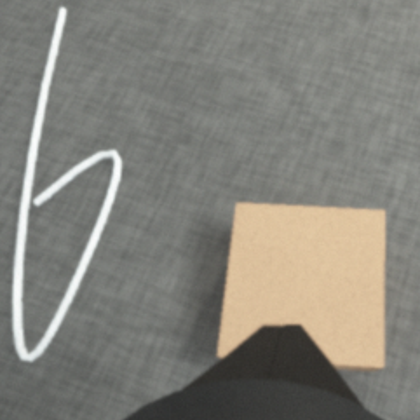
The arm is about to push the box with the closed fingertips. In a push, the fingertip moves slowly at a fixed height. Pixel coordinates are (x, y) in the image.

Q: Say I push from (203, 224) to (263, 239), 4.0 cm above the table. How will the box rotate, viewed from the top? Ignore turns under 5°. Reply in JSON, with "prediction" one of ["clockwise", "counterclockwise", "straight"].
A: {"prediction": "clockwise"}
